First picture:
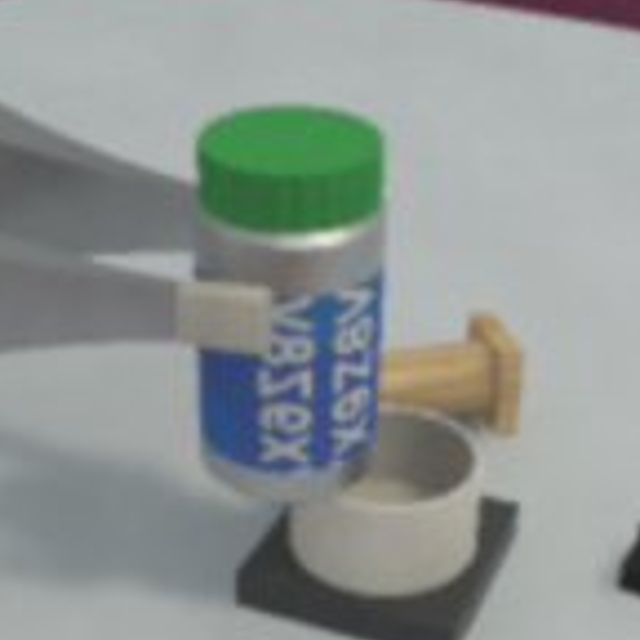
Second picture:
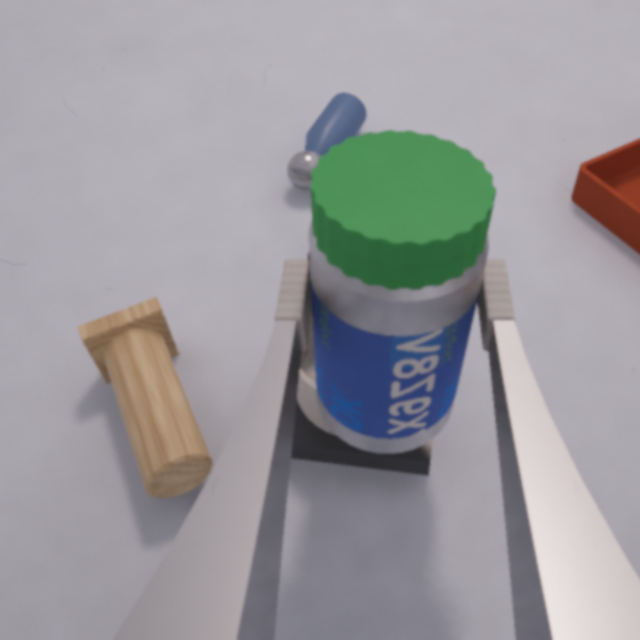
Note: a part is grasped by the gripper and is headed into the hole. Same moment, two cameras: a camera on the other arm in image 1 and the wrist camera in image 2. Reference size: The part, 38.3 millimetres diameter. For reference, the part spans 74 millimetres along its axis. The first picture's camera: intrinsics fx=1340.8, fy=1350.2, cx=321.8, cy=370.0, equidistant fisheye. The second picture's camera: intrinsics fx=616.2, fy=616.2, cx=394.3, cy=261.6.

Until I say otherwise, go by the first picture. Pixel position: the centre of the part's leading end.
(287, 455)
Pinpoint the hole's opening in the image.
(386, 454)
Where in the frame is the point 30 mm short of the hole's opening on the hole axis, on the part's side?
(391, 334)
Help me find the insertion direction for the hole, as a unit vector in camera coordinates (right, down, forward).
[-0.01, 0.87, 0.49]
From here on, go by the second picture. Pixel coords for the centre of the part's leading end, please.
(385, 394)
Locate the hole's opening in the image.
(358, 338)
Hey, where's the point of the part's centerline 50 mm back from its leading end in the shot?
(396, 268)
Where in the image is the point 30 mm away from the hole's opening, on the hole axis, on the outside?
(355, 270)
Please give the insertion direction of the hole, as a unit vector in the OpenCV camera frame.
[-0.02, 0.70, 0.72]
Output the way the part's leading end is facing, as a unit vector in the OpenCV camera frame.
[-0.06, 0.71, 0.70]
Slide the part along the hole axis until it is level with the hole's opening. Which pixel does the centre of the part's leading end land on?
(385, 396)
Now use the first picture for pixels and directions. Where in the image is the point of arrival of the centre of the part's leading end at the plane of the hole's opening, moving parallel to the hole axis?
(287, 460)
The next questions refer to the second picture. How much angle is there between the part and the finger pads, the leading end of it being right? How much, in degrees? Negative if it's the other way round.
-3
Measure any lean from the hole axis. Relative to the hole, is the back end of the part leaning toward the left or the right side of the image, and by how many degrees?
Toward the right side, 2 degrees
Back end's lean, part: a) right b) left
a
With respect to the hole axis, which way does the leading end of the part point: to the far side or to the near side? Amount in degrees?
Near side, 1°
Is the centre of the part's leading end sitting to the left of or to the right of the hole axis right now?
Right
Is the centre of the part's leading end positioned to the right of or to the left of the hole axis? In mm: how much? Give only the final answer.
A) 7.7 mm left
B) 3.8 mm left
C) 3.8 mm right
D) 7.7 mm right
D
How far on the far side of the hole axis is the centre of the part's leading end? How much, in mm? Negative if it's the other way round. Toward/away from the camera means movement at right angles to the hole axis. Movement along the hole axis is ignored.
-20.7
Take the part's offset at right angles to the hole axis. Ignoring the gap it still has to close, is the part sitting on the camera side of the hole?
Yes
